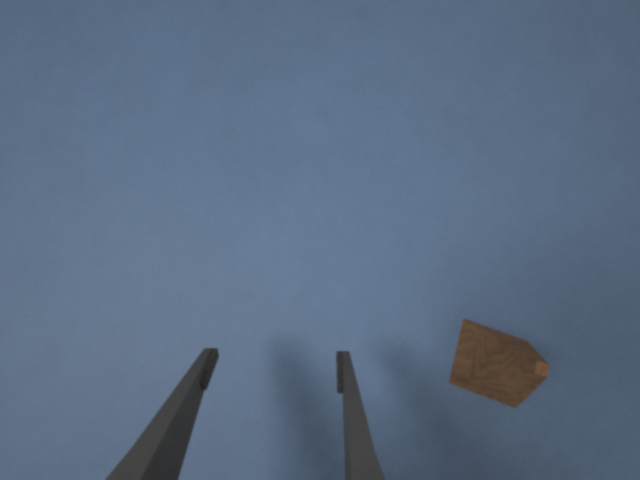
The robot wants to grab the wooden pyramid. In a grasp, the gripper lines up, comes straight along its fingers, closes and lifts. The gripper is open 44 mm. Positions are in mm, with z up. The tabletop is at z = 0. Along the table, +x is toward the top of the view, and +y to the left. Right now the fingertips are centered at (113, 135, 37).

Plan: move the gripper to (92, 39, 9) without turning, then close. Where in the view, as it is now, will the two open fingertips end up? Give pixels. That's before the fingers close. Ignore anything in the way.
(452, 399) and (553, 402)

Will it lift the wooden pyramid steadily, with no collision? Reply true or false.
false

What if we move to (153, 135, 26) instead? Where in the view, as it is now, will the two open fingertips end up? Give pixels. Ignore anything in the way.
(234, 256) and (333, 258)

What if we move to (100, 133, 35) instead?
(221, 390) and (341, 393)

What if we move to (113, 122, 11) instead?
(264, 349) and (362, 351)

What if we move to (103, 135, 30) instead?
(222, 379) and (335, 382)
